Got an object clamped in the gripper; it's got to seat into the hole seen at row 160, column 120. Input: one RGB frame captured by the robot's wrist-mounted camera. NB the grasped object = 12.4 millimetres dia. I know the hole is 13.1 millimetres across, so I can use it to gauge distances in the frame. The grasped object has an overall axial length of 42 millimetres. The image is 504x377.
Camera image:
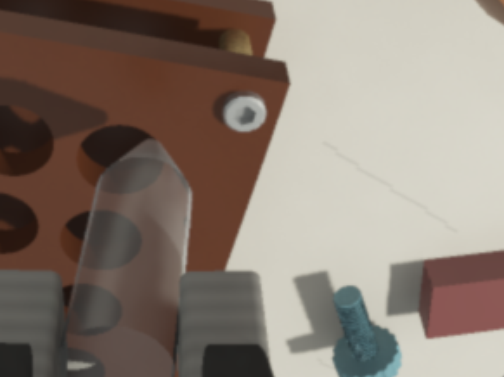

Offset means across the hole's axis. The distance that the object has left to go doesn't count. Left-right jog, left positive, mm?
4.5 mm
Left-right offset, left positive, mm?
-4.5 mm
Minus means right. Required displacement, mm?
4.5 mm
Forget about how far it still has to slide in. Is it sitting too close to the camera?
Yes
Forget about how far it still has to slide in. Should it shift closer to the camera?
No
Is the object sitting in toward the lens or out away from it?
in
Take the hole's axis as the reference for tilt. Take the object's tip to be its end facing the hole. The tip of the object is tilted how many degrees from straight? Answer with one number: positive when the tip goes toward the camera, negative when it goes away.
-3°
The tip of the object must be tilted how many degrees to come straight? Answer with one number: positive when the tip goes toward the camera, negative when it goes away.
+3°
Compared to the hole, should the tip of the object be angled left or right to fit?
Left.
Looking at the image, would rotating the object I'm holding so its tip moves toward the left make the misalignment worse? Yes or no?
No
